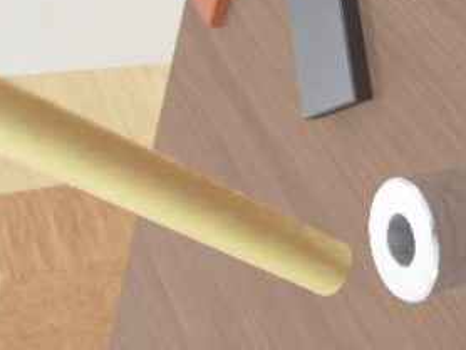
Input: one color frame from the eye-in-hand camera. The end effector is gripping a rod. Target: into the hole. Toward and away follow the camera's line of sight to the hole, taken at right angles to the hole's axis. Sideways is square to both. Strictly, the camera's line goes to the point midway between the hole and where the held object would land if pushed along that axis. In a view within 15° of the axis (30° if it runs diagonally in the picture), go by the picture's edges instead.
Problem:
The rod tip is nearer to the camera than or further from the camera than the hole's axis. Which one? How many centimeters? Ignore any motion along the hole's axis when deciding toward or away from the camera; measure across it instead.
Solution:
further, 0.06 cm
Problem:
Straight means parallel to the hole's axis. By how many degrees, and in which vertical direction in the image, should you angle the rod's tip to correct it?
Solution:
30° up
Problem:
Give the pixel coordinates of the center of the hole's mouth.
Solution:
(400, 240)
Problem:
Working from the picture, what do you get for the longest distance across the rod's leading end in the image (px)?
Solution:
56 px
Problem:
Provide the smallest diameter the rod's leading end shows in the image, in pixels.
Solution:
29 px
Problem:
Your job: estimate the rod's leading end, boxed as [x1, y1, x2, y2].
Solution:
[316, 243, 352, 295]
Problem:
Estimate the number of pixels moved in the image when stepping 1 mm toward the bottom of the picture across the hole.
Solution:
9.2
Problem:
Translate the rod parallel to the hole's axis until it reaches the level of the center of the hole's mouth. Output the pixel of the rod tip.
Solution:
(399, 253)
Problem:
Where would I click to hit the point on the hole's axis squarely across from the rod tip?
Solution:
(334, 255)
